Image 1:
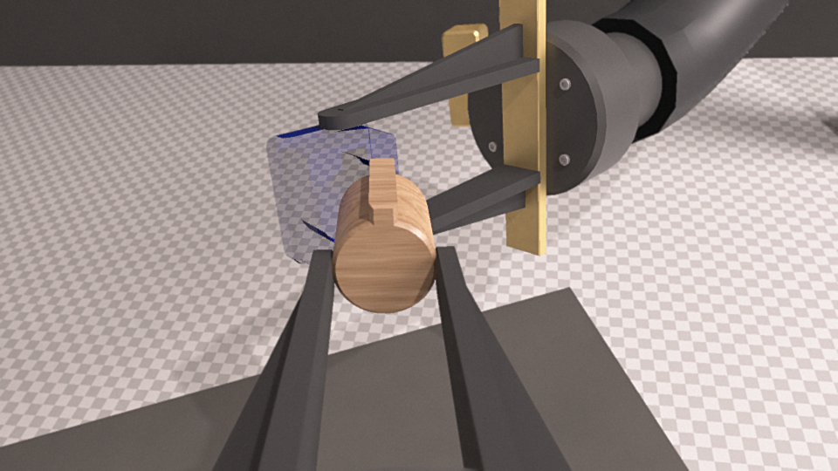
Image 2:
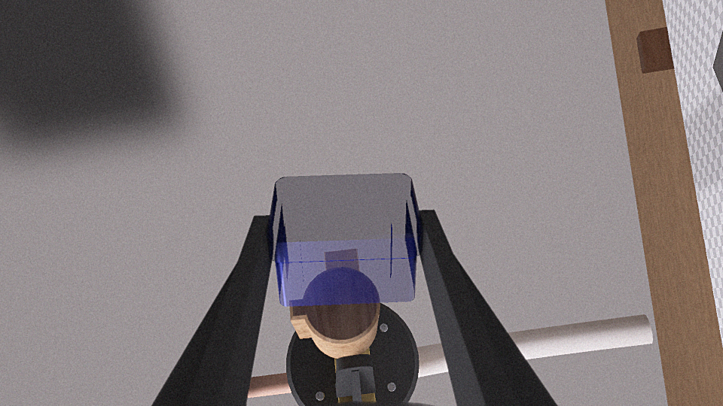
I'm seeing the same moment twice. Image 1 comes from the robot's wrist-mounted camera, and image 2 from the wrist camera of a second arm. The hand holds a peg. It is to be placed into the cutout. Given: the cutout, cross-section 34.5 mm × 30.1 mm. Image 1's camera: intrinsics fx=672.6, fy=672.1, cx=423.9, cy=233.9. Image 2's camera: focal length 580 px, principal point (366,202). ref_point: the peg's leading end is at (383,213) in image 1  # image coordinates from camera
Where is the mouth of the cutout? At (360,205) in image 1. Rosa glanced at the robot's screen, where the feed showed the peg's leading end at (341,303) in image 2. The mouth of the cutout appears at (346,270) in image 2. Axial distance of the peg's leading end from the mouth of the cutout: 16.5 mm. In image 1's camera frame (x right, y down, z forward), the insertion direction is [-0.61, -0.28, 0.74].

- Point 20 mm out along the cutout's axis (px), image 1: (395,221)
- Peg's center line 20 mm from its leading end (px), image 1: (384,240)
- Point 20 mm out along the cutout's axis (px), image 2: (348,314)
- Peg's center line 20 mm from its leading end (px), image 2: (342,315)
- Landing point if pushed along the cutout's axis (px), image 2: (339,267)
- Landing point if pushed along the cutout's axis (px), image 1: (354,200)

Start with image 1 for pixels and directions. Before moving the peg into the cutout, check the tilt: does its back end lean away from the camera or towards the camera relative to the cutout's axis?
Towards

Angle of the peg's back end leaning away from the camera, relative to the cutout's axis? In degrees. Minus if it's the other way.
-28

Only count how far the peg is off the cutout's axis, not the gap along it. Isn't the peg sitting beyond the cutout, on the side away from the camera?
No

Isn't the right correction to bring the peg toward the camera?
No

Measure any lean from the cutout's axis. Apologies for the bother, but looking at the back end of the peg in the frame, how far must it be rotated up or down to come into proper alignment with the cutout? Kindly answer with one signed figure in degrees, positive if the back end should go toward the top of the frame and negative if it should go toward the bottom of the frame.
+20°

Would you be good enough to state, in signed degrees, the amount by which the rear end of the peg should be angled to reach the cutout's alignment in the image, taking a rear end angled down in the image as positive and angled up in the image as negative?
-20°

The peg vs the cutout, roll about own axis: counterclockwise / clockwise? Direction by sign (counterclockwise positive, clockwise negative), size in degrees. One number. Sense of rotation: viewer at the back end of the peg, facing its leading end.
-4

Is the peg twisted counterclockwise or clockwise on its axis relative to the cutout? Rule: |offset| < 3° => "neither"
Clockwise

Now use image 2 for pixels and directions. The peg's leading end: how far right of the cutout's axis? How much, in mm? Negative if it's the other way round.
-2
